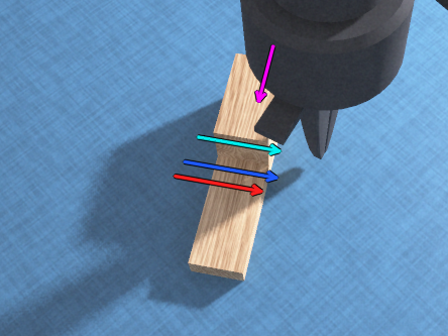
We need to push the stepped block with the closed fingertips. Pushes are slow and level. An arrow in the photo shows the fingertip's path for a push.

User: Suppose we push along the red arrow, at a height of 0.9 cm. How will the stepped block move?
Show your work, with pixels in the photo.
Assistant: The push goes from [175, 176] to [260, 191].
In the photo, it goes mostly right.
The center of mass is at [246, 142]. Projected to the push's height, it's at [247, 148].
The push's line passes below the center of mass.
Pushing right, below the center of mass, turns it counterclockwise.
Answer: It slides, and turns counterclockwise by about 30° (seen from above).
